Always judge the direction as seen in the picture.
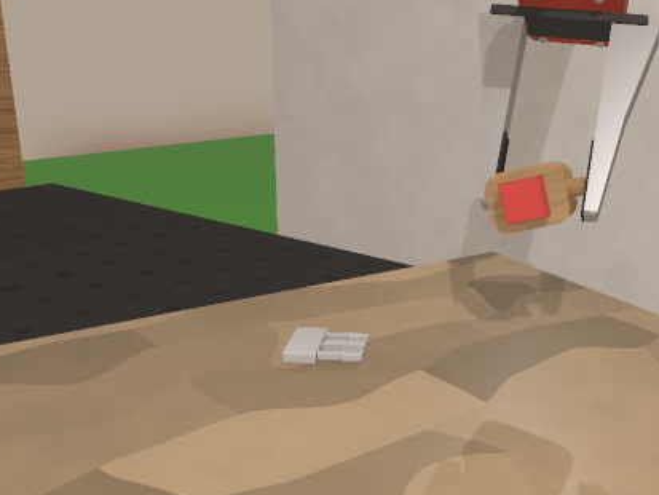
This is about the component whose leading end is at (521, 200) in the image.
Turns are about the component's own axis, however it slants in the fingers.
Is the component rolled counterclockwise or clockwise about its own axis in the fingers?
counterclockwise

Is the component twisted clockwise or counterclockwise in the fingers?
counterclockwise
